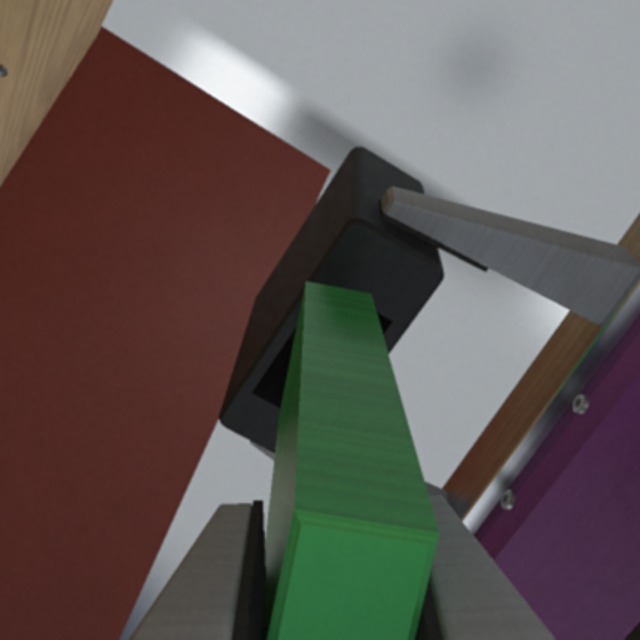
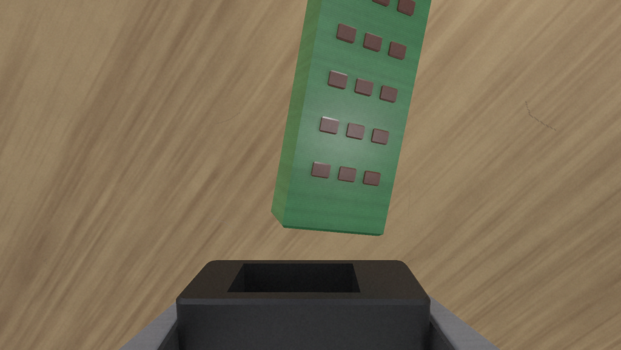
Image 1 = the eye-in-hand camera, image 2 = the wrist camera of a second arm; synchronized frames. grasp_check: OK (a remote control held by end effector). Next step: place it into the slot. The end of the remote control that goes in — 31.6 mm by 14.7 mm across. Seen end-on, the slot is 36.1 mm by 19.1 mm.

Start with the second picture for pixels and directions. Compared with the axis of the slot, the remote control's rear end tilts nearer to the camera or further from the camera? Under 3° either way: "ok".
ok

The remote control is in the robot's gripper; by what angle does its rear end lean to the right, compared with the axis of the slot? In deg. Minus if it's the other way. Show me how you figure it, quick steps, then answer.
Tip at x=325, y=225
50 mm back along its center line: x=357, y=59
If it were straight, that would be at x=324, y=54
The difference has a component of 33.0 px to the right
At about 3.47 px/mm, that's 33.0 / 3.47 = 9.5 mm
Its rear end leans asin(9.5 / 50) = 11° that way, so its tip points to the left
Final answer: +11

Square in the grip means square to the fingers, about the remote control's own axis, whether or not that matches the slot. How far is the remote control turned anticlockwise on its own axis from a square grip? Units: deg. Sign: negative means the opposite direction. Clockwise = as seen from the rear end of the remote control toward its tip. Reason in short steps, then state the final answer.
Across its tip, its midline runs from x=278, y=221 to x=367, y=229
Square in the fingers, that would run from x=282, y=224 to x=361, y=226
So it's rolled about 13° clockwise
Final answer: -13

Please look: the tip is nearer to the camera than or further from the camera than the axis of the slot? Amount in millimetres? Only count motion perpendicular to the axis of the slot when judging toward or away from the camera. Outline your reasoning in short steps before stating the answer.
The second picture: tip at x=325, y=225, slot at x=295, y=276
The first picture: tip at x=324, y=353, slot at x=320, y=357
Let g be the gap along the axis, d the offset away from the second picture's camera, and s the offset to the right in the second picture
s ≈ 9.1 mm
In the second picture it looks 14.3 mm out along the axis: 0.9 g + 0.43 d - 0.02 s = 14.3
In the first picture it looks 0.8 mm across the axis (right is positive): -0.91 d + 0.41 s = 0.8
Solving: g = 14.6 mm, d = 3.2 mm
Final answer: Further, 3.2 mm

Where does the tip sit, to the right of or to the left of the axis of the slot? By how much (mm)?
Right, 9.1 mm

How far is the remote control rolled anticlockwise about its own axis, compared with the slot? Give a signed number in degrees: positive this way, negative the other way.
+20

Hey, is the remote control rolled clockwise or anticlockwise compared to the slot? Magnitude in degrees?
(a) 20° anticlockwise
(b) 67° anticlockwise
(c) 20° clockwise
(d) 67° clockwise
a
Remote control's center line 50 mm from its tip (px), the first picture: x=328, y=460
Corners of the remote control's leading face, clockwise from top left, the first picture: x=309, y=285, x=365, y=295, x=339, y=420, x=284, y=410
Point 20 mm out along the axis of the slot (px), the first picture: x=315, y=404
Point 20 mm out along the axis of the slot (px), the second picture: x=294, y=210
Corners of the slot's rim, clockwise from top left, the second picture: x=243, y=263, x=352, y=263, x=360, y=292, x=226, y=292
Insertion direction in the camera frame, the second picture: [0.01, 0.99, 0.12]
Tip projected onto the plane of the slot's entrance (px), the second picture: x=325, y=271
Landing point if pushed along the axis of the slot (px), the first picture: x=327, y=323

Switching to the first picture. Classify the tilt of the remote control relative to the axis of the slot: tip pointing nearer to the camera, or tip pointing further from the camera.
Further

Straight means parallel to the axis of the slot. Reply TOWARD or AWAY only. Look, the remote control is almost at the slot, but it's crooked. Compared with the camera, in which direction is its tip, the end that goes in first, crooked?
AWAY

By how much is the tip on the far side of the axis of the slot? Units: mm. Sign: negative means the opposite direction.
-9.7

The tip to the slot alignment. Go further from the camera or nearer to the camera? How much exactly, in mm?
Further, 9.7 mm
